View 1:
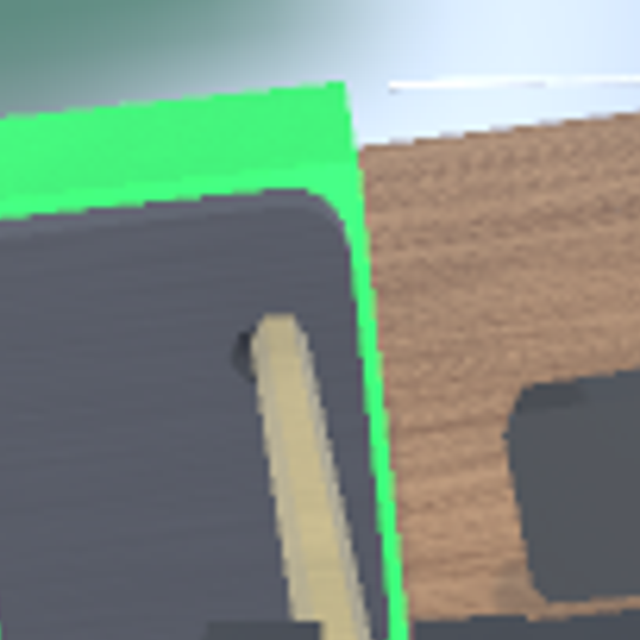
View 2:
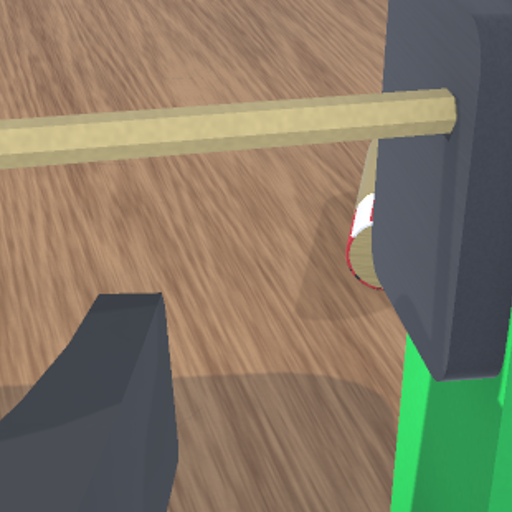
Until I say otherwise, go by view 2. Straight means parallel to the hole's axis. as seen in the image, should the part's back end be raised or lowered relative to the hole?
it should be raised.

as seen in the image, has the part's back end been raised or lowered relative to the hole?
it's been lowered.

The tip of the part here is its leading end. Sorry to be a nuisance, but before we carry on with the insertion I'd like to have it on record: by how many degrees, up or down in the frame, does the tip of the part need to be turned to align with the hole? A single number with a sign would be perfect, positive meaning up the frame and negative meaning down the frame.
-3°

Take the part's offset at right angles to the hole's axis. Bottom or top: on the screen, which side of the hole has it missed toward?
top

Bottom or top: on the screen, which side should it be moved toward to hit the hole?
bottom

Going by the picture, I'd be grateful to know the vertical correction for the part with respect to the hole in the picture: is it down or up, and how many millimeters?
Down, 0.6 mm

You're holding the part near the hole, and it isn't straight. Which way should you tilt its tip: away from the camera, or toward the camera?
toward

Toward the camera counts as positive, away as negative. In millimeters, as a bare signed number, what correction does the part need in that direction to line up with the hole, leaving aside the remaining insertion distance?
-1.9

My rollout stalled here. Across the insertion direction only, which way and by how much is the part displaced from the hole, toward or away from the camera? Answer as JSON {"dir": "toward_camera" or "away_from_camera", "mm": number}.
{"dir": "toward_camera", "mm": 1.9}
